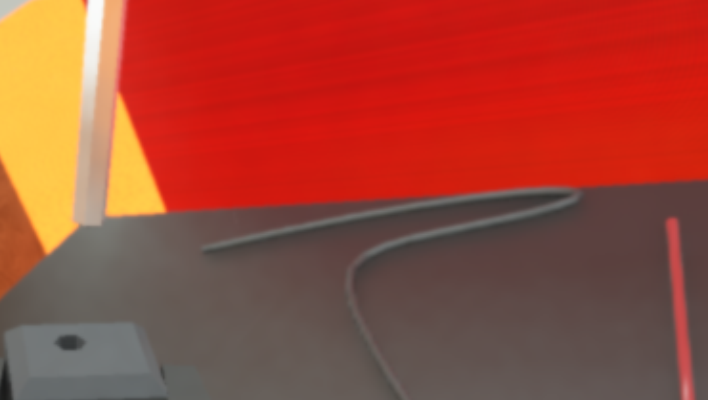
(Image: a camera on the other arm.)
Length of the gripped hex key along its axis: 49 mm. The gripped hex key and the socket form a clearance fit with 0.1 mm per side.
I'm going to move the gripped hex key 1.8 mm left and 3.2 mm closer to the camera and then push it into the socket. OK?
Not yet. That move goes the wrong way. Tilt the gripped hex key's rear end 2° left, pivoting on its tip. Roll it 7° clockwise, as seen from its rear end. Move the gripped hex key 1.8 mm left and 3.2 mm farther from the camera. Then push it straight in.

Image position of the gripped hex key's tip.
(88, 222)

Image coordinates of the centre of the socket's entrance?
(70, 342)

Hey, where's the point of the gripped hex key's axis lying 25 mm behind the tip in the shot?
(106, 19)

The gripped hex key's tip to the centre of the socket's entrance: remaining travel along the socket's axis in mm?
20.1 mm

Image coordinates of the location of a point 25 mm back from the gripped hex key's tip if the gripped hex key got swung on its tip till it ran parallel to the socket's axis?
(98, 20)

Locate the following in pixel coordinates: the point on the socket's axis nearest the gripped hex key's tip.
(75, 212)

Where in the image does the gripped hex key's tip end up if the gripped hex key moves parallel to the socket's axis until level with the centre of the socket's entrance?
(82, 354)
